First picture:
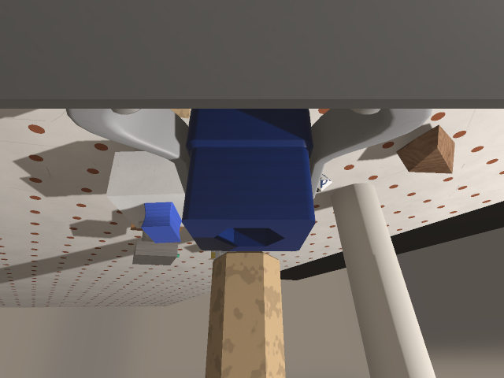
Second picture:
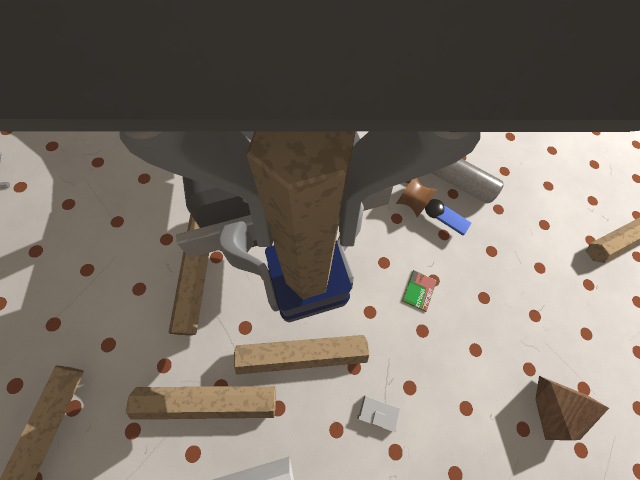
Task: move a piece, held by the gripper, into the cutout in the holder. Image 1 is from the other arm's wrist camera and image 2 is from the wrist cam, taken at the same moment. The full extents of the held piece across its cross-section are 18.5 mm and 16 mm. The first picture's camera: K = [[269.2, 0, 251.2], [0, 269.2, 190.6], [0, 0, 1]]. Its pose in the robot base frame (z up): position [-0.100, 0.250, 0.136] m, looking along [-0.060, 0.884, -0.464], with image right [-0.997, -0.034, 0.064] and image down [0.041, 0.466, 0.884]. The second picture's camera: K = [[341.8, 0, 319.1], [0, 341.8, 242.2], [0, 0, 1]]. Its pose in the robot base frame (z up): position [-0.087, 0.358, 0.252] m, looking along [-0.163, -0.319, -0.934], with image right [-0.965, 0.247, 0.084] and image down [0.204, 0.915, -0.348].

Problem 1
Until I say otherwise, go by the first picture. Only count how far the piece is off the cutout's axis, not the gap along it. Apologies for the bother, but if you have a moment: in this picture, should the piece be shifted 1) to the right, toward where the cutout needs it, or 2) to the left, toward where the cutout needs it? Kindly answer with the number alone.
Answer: 1
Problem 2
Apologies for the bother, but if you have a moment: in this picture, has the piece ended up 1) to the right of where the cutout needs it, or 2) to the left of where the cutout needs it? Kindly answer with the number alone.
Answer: 2
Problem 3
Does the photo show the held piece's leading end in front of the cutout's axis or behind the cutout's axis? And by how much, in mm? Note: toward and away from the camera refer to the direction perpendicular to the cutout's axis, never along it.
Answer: Behind, 4.6 mm
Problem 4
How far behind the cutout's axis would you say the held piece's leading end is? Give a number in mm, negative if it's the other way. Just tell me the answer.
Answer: 4.6
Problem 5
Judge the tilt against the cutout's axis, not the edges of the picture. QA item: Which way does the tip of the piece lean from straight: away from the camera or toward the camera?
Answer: The tip leans 2° away from the camera.
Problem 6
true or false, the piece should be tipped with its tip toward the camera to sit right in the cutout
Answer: true
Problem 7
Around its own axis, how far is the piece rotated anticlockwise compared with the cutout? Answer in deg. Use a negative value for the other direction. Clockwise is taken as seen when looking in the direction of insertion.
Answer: 1
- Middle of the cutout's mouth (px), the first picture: [249, 238]
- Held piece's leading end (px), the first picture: [246, 258]
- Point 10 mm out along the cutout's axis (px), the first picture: [248, 276]
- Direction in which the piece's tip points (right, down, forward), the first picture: [0.00, -0.88, 0.48]
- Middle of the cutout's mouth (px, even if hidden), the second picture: [307, 268]
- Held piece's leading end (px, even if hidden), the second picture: [308, 277]
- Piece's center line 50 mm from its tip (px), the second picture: [306, 229]
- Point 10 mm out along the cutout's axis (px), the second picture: [307, 262]
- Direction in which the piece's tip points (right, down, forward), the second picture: [-0.02, 0.35, 0.94]
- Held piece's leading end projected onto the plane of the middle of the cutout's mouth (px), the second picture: [308, 279]
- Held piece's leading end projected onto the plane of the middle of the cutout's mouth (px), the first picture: [246, 242]
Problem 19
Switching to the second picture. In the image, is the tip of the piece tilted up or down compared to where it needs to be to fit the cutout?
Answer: down
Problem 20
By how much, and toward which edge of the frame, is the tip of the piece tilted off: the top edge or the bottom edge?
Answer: 2° toward the bottom edge
